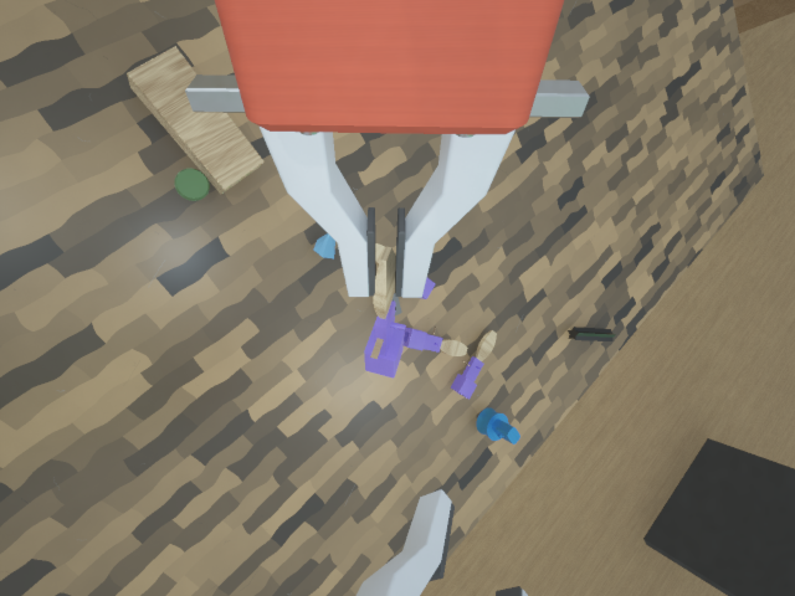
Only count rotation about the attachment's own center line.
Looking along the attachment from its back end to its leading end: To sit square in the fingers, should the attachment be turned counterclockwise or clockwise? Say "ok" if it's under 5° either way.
Counterclockwise

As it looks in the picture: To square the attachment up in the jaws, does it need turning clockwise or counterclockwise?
Counterclockwise

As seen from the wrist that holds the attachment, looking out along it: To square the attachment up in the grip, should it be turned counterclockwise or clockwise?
Counterclockwise

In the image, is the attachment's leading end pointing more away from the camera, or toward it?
Away
